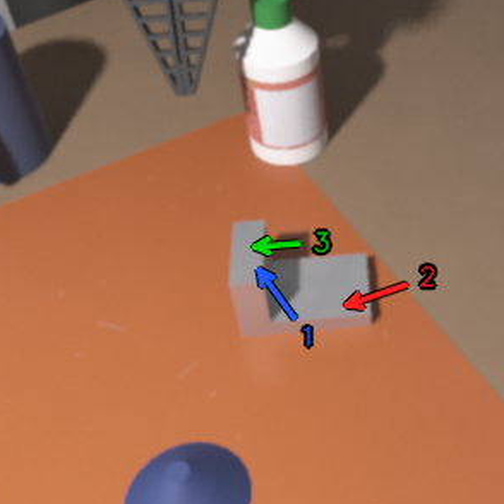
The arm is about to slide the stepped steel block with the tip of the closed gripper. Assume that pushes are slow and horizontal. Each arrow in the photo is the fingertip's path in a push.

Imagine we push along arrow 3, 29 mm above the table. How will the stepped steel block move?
It slides, and turns counterclockwise by about 20° (seen from above).
